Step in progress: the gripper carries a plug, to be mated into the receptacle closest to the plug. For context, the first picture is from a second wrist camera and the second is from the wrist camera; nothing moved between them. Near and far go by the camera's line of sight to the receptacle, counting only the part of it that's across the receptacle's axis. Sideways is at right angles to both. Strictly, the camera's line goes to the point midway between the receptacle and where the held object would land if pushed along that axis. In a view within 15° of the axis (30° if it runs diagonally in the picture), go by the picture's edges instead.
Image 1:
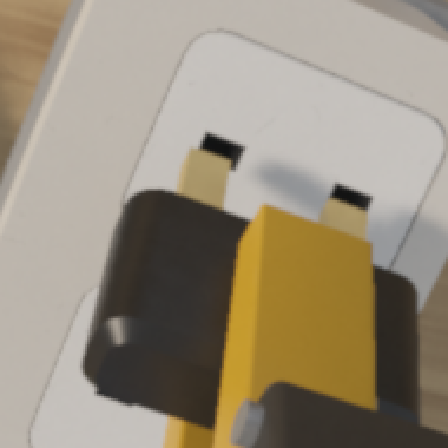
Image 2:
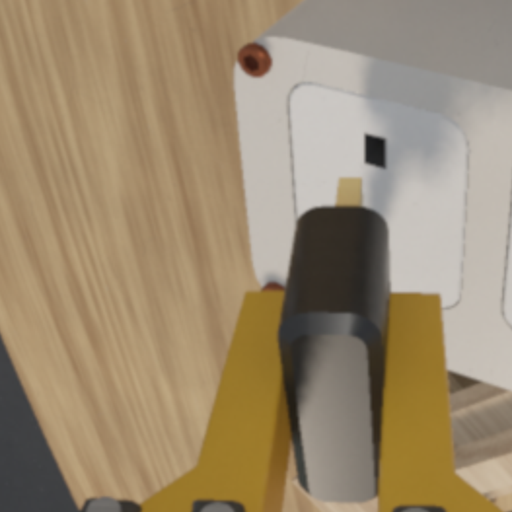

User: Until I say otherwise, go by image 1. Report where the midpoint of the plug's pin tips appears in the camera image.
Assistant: (275, 187)
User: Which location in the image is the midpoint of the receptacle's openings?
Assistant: (285, 177)
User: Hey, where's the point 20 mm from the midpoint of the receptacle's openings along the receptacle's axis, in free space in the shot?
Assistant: (302, 220)
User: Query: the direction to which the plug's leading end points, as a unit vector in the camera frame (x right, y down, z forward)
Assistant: [0.03, -0.63, 0.77]
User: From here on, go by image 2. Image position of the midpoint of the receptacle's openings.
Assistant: (375, 200)
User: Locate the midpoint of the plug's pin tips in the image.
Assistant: (354, 239)
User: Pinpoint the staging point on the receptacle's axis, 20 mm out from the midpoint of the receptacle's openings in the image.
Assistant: (324, 264)
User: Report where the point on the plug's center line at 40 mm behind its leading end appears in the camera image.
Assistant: (337, 407)
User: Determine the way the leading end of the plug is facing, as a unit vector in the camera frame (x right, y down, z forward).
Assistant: [0.03, -0.63, 0.77]
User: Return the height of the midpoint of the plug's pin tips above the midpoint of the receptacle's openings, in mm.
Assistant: 8.7 mm
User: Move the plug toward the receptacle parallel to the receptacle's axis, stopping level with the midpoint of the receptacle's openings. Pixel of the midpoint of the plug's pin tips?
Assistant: (375, 212)
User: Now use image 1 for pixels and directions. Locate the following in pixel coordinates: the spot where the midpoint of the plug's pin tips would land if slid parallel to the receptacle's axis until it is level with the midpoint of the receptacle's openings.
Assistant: (269, 169)
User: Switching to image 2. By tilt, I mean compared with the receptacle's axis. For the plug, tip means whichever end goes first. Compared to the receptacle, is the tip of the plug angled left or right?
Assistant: Left.
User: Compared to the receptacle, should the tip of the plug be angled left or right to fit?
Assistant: Right.
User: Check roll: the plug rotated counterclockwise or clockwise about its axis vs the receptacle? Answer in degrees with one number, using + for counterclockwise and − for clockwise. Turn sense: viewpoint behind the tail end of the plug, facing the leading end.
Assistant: 1.2
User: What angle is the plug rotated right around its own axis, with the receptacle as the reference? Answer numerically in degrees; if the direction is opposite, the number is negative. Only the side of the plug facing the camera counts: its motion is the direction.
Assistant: -1.2
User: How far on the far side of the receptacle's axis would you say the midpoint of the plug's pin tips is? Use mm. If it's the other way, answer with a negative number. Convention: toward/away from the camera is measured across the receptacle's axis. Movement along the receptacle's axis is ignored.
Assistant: 2.5
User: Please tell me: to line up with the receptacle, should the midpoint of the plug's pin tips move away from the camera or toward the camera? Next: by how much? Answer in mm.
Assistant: toward, 2.5 mm
